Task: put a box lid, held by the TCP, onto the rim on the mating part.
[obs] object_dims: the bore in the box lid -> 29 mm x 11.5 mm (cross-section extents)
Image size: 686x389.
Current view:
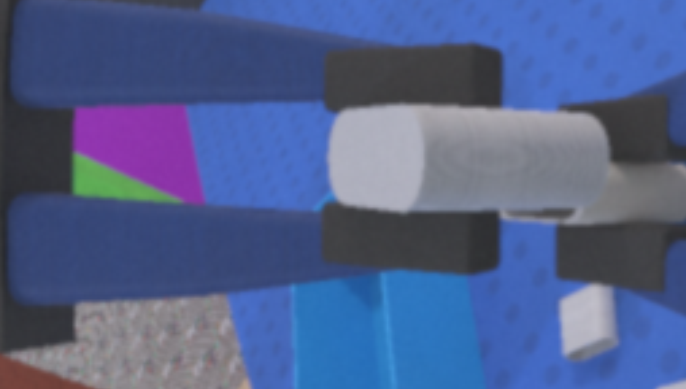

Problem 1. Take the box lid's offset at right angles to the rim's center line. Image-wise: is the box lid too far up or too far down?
Too far up
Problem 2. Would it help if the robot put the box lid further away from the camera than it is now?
Yes
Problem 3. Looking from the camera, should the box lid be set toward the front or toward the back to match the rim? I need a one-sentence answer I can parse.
It should be set toward the back.
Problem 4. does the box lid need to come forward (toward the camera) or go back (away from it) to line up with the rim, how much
back, 4.0 mm
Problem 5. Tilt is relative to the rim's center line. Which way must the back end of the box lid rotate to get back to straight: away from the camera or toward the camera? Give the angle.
Away from the camera, 2°
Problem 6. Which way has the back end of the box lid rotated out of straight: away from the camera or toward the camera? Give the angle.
Toward the camera, 2°
